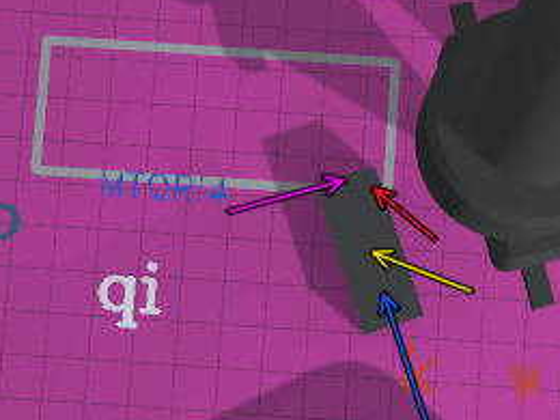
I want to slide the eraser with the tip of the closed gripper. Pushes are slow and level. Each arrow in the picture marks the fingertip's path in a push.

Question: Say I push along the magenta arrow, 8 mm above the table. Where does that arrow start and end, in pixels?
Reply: From (229, 211) to (342, 180)

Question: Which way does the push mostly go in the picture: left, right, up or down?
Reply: right

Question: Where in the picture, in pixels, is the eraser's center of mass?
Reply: (369, 250)

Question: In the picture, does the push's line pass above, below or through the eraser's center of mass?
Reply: Above it

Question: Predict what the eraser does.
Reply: It slides, and turns clockwise by about 20° (seen from above).
